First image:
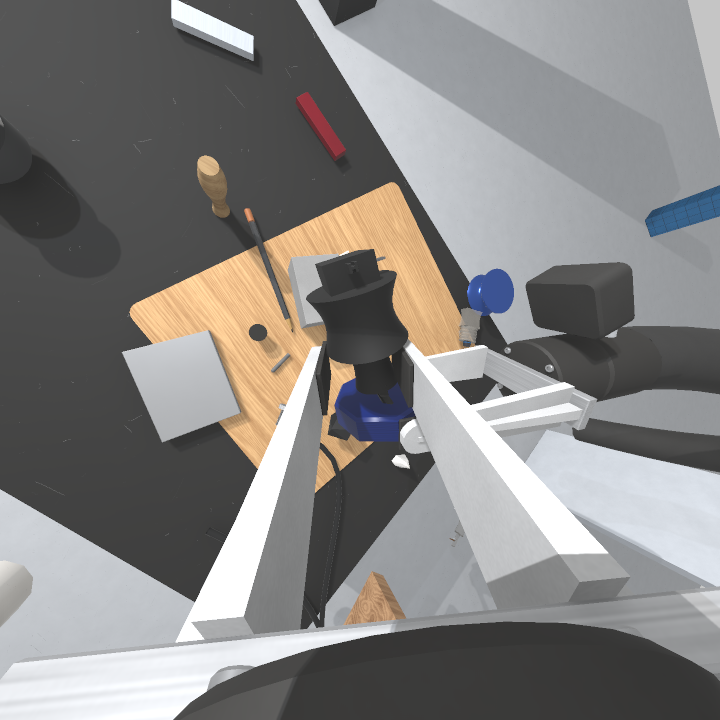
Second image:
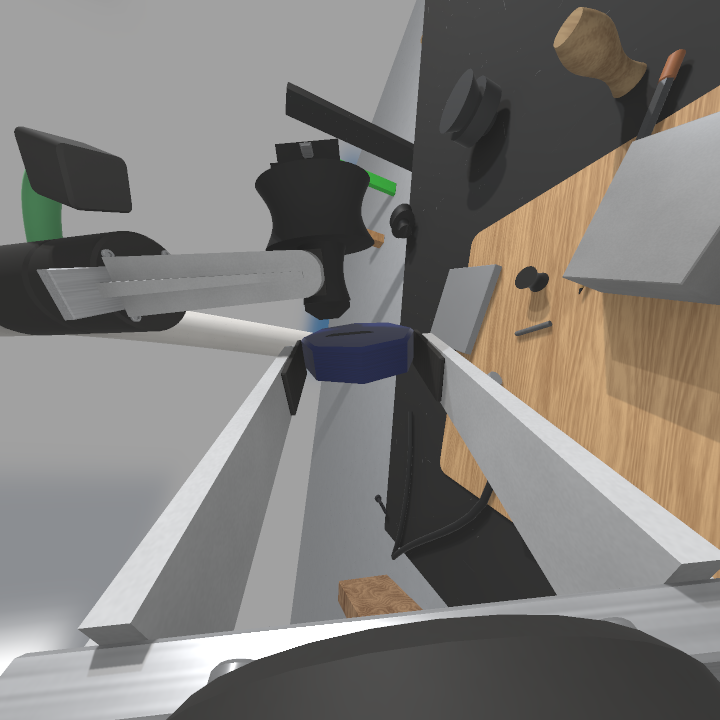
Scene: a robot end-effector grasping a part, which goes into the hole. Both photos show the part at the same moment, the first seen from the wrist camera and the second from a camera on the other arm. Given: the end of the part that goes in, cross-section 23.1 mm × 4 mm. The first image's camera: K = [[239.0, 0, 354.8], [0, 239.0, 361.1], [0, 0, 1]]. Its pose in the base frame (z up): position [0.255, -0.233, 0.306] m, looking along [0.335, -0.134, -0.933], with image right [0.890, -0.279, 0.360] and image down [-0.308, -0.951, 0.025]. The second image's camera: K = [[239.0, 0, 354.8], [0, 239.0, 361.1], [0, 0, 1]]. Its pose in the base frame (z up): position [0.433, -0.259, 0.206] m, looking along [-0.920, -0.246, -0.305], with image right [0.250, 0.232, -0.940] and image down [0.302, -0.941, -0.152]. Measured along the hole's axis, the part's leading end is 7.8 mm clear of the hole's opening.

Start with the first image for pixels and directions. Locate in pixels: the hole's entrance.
[382, 393]

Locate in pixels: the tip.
[380, 393]

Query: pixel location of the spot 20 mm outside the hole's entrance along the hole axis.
[378, 365]

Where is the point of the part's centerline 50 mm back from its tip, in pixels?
[356, 309]

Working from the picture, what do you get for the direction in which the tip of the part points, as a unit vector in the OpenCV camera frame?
[0.27, 0.85, 0.45]

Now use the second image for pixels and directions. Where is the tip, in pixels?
[329, 319]

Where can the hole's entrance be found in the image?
[349, 333]

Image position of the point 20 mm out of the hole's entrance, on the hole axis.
[345, 293]

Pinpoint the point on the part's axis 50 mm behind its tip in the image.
[317, 214]

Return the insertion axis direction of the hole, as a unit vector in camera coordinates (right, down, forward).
[0.08, 0.94, 0.33]

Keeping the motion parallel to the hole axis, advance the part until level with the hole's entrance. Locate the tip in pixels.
[330, 333]

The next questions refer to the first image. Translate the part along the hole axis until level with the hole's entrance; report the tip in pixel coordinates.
[381, 404]

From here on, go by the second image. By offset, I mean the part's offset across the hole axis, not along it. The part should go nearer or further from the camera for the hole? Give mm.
Nearer, 4 mm.

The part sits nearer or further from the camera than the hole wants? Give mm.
Further, 4 mm.

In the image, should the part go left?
No

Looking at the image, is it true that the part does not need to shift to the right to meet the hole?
No

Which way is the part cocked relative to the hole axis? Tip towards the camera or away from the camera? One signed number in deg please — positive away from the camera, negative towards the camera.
-8

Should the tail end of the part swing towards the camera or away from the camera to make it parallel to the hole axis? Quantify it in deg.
towards, 8 deg

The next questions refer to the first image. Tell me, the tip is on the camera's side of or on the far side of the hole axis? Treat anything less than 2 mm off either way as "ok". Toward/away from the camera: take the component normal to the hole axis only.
camera's side

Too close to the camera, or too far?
Too close.
